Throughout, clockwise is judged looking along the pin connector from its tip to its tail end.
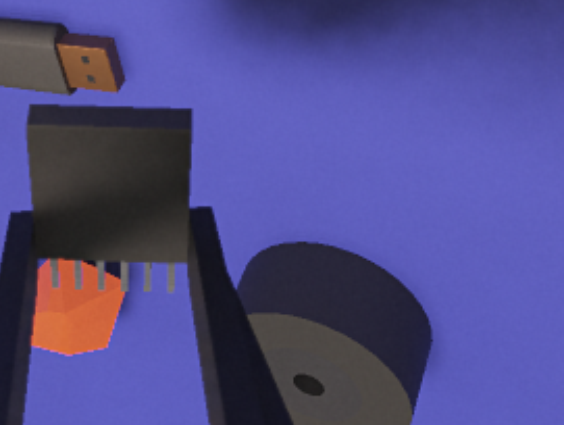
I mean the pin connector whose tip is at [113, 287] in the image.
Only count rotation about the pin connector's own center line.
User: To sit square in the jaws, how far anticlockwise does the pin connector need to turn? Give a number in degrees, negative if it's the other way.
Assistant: -4
